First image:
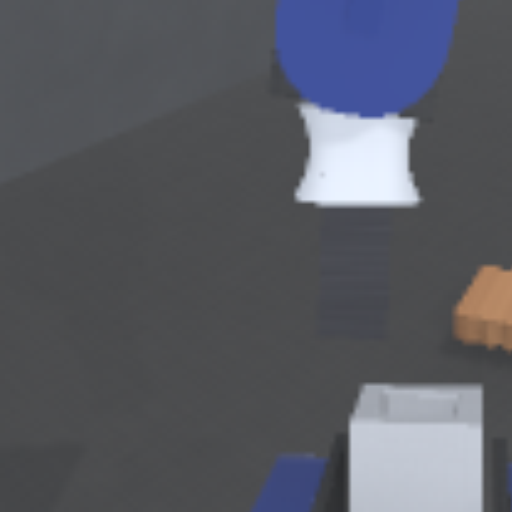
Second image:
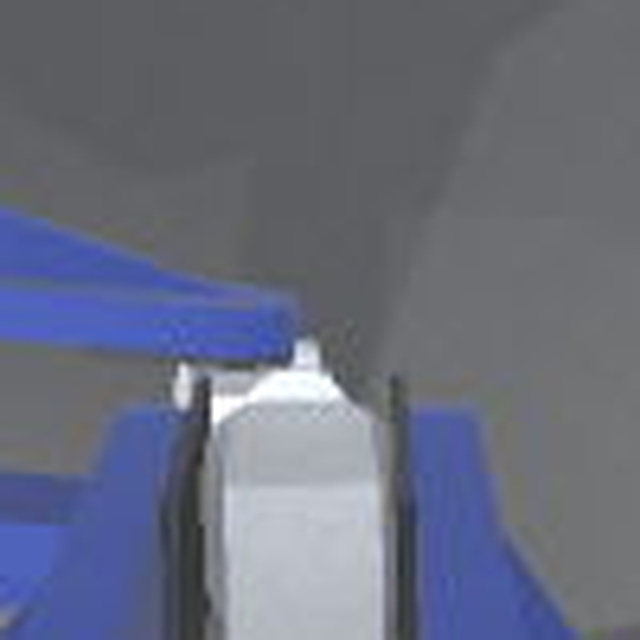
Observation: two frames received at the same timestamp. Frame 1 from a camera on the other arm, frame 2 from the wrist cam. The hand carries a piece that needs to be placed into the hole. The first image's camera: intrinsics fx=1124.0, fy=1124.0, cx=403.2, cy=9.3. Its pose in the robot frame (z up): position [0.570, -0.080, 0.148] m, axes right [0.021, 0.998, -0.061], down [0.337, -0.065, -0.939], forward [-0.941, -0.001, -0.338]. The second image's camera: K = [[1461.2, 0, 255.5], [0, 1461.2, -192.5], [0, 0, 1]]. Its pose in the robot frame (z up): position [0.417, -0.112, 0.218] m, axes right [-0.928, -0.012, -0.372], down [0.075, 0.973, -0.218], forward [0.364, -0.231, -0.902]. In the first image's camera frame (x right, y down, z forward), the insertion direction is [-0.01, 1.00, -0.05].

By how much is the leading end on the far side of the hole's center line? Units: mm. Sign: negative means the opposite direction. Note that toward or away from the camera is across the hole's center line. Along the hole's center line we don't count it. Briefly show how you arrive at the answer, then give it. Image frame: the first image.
The first image: leading end at (352, 329), hole at (419, 403)
The second image: leading end at (294, 405), hole at (244, 464)
Let g be the gap along the axis, d the offset away from the first image's camera, and s the offset to the right in the first image
s ≈ -7.0 mm
In the first image it looks 7.3 mm out along the axis: 0.96 g + 0.28 d + 0.01 s = 7.3
In the second image it looks 4.9 mm across the axis (right is positive): 1.0 d - 0.02 s = 4.9
Solving: g = 6.3 mm, d = 4.8 mm
Answer: +4.8

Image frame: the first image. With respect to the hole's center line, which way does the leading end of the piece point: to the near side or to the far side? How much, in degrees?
far side, 1°

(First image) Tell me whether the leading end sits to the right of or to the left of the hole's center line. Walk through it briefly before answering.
Leading end at (352, 329), hole at (419, 403)
Gap along the axis ≈ 6.2 mm
Pushed straight in, it lands at (352, 389)
Its miss has a component of 67.3 px left
Scale that way ≈ 9.69 px/mm
Offset = 67.3 / 9.69 = 6.9 mm
Answer: left
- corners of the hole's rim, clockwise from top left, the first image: (385, 391), (457, 393), (455, 416), (379, 413)
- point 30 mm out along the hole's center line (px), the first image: (421, 106)
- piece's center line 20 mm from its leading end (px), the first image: (359, 140)
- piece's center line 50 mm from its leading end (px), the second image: (305, 622)
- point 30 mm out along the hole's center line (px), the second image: (246, 570)
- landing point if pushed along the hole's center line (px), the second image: (292, 390)

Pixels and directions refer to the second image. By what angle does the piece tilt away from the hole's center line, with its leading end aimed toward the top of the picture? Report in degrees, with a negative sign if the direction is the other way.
+2

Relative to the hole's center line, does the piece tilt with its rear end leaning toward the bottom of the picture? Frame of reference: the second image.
yes
